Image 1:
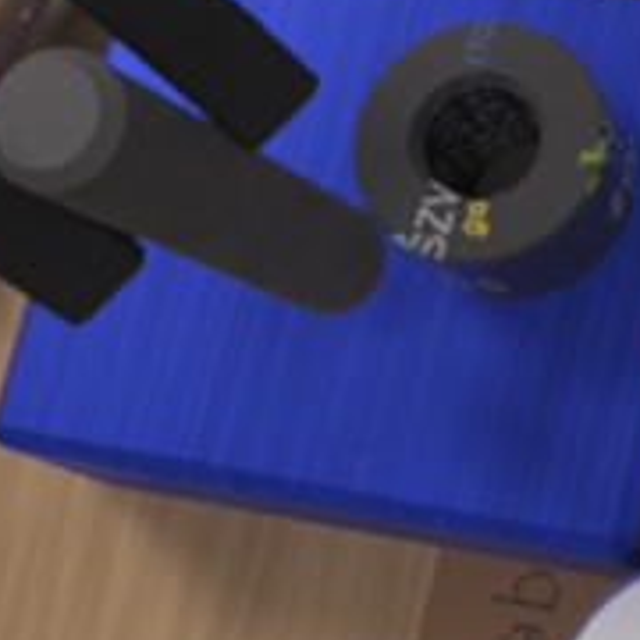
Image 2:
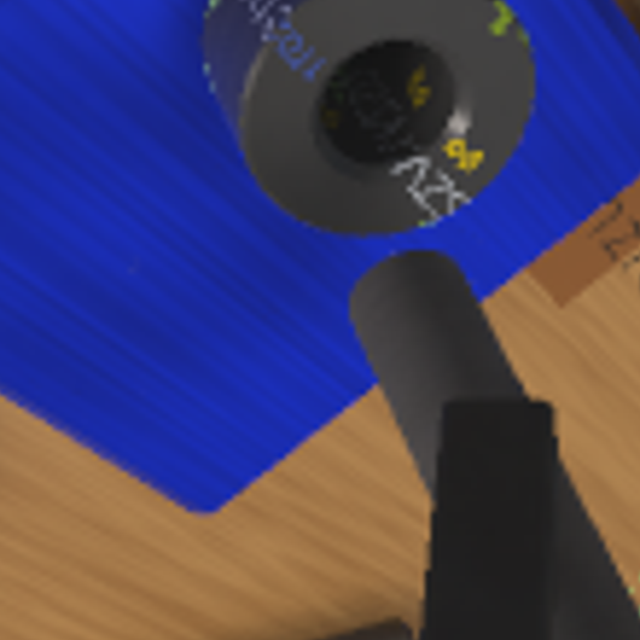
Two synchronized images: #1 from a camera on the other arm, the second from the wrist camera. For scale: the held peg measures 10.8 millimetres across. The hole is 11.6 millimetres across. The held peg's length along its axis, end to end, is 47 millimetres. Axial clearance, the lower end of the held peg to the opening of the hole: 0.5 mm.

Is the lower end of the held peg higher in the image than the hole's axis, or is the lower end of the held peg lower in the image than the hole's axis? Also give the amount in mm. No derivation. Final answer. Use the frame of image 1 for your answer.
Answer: 12.4 mm lower
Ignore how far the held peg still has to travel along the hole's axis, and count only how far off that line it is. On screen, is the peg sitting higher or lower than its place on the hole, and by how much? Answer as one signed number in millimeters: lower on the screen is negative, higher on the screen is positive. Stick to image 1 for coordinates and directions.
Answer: -12.4 mm
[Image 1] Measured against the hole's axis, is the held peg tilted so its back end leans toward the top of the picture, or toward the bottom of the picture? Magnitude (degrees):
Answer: 4 degrees down
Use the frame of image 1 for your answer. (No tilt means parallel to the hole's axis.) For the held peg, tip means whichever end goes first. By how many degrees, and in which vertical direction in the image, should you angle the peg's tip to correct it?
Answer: 4° down
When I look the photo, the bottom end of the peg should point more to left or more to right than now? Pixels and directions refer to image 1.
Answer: left
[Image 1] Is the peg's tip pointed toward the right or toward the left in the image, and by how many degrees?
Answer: Toward the right, 4°
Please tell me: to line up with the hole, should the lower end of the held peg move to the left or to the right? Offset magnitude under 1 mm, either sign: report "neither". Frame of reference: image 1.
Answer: Right
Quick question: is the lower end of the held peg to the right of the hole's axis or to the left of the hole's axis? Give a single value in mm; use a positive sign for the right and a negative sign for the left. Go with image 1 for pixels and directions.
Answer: -12.5
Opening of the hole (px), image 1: (478, 138)
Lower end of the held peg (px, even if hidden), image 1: (337, 261)
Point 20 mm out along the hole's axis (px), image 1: (406, 57)
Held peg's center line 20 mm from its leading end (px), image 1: (233, 209)
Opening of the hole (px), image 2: (394, 112)
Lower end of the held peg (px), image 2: (402, 286)
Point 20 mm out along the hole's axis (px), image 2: (480, 257)
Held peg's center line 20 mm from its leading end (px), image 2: (481, 449)
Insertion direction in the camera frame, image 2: [-0.40, -0.68, 0.62]
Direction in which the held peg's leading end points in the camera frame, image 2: [-0.39, -0.74, 0.55]
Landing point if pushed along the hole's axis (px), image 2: (400, 282)
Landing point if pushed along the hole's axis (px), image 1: (339, 262)
